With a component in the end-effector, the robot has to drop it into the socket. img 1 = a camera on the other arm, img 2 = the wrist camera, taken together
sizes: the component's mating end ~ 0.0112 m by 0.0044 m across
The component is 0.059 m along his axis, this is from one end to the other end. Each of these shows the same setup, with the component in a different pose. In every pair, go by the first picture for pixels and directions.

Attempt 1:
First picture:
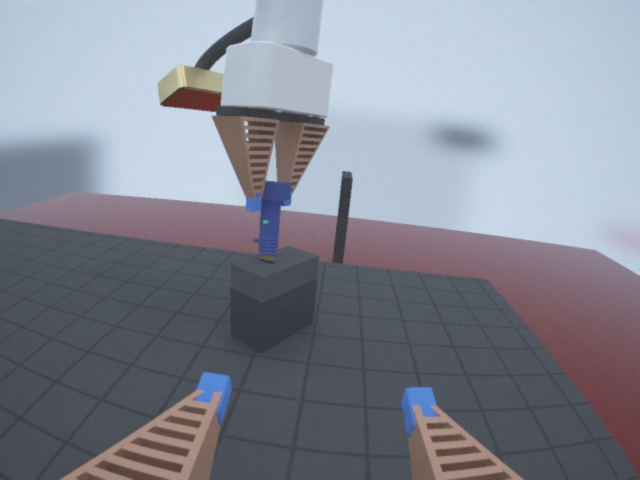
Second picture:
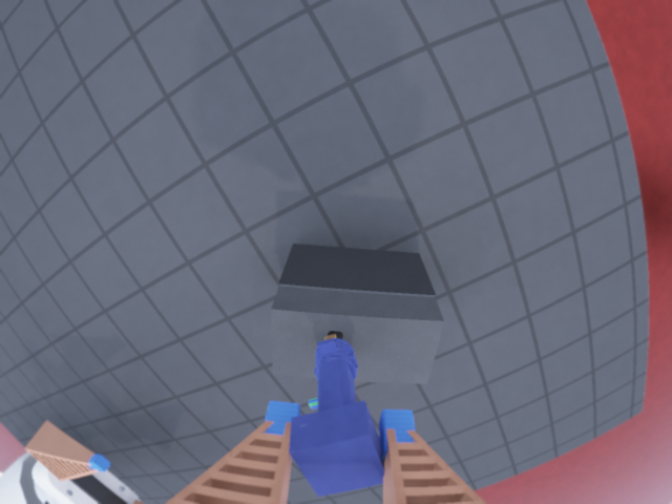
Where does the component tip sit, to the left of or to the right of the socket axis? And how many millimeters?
left, 0.1 mm
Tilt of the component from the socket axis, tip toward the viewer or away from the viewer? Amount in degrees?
toward, 5°
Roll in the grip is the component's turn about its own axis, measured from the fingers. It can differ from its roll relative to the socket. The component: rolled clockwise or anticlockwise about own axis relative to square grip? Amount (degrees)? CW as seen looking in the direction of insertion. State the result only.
anticlockwise, 21°
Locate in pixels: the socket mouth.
(267, 261)
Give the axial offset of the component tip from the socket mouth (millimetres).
1.4 mm

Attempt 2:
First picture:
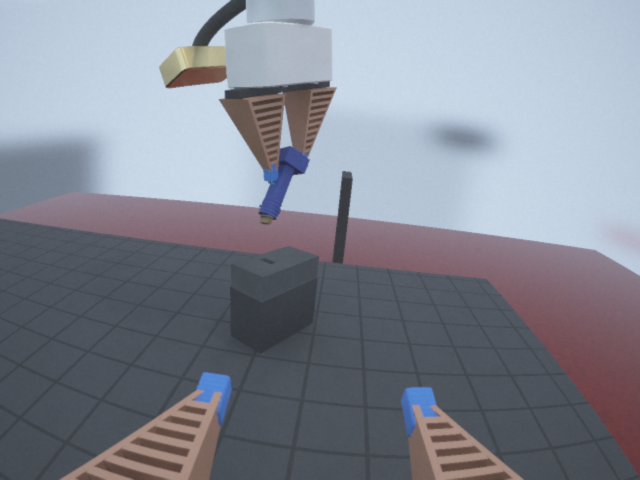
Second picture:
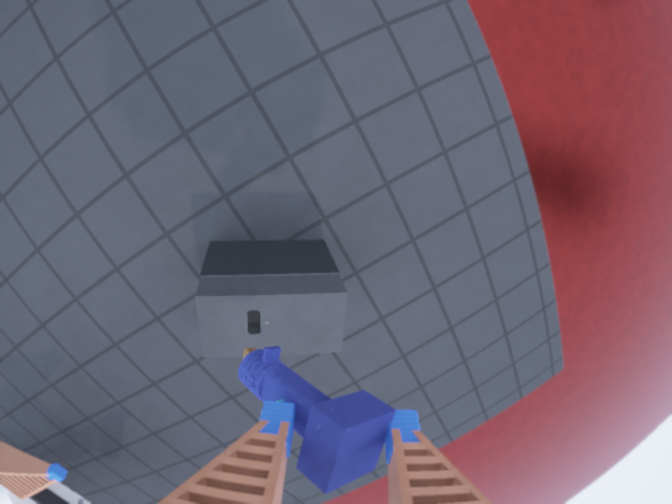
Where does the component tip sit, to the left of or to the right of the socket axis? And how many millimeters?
left, 3.7 mm
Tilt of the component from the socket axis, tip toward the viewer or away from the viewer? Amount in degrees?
toward, 27°
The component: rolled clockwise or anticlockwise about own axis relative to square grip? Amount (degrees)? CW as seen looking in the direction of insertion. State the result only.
clockwise, 12°
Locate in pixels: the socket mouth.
(267, 261)
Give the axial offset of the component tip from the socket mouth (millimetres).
29.6 mm

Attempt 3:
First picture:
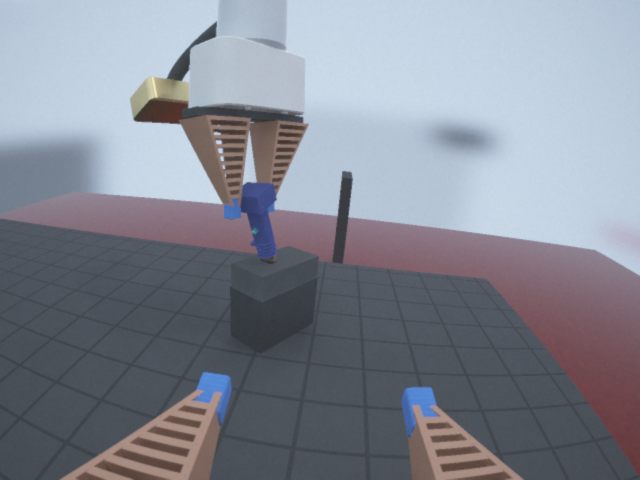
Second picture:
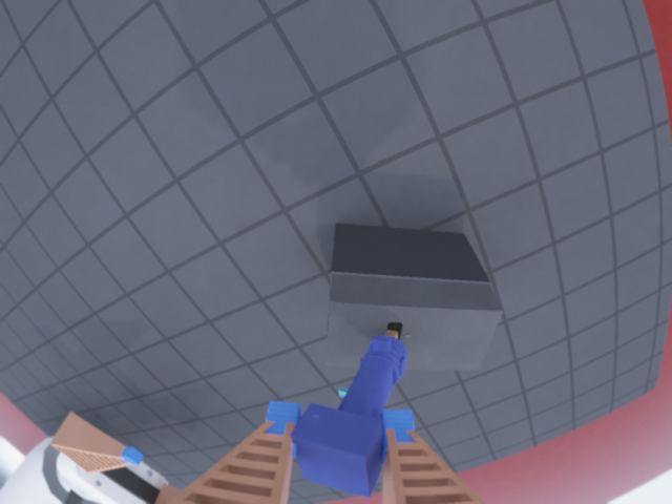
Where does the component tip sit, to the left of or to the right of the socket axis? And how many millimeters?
right, 1.2 mm
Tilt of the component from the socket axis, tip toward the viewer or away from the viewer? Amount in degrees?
away, 15°
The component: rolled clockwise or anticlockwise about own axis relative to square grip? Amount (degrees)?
anticlockwise, 11°
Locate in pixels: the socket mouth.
(267, 261)
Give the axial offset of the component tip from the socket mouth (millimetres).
2.1 mm

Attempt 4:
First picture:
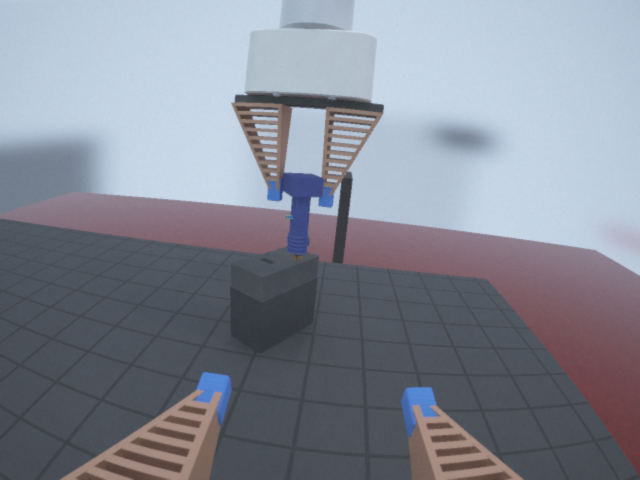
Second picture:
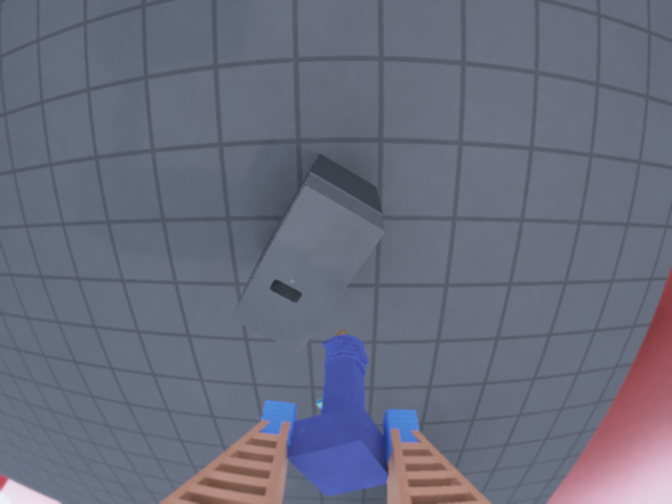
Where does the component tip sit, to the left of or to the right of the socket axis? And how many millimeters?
right, 20.9 mm
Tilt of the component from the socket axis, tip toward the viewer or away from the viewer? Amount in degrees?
0°
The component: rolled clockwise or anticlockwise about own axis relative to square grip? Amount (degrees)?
anticlockwise, 30°
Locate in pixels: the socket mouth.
(267, 261)
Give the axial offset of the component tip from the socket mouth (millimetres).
10.6 mm

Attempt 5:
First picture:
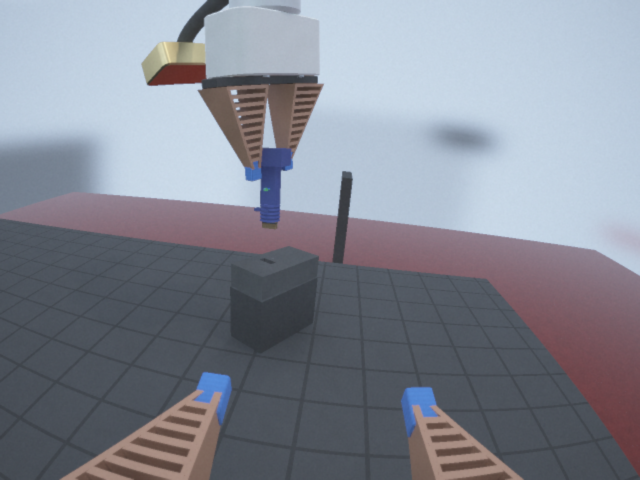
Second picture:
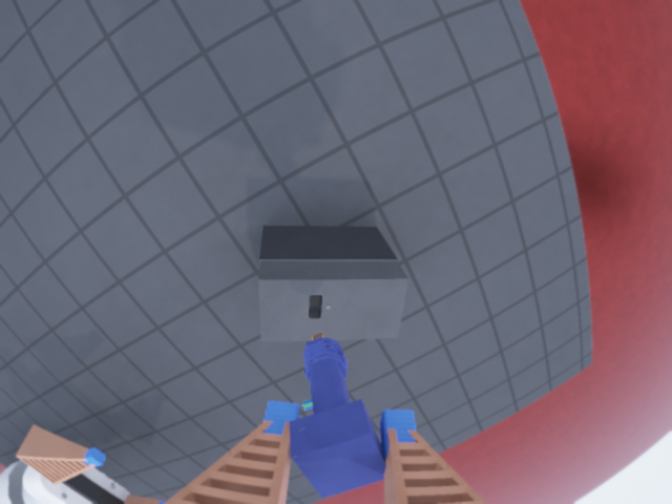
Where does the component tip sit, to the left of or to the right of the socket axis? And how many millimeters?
right, 0.4 mm
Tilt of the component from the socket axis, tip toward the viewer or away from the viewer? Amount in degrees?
toward, 2°
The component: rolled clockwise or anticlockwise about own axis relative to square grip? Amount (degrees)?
anticlockwise, 22°
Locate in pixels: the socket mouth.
(267, 261)
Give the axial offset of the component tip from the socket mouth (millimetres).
26.2 mm
